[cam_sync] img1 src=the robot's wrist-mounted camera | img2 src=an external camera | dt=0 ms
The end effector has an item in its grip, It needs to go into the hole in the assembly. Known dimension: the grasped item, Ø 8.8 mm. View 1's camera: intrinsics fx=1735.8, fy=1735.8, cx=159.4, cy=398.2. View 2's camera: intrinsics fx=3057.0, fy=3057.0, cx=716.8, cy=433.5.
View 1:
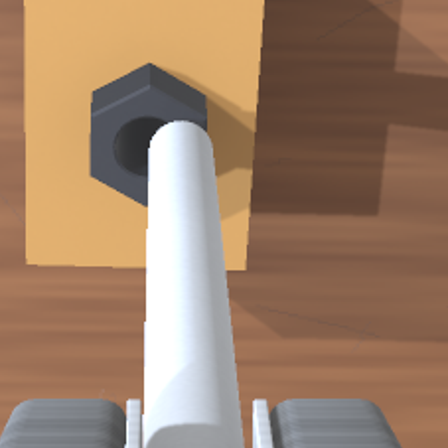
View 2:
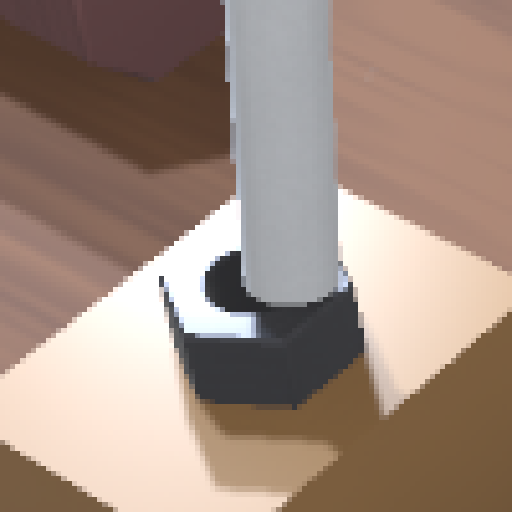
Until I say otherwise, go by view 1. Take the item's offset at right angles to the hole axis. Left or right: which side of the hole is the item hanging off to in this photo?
right
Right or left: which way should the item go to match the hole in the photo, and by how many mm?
Left, 4.6 mm
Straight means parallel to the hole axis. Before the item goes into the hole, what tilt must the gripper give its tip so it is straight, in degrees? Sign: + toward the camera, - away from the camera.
+9°
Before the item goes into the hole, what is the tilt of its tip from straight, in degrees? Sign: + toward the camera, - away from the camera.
-9°
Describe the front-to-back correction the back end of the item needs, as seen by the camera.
Leaning away from the camera
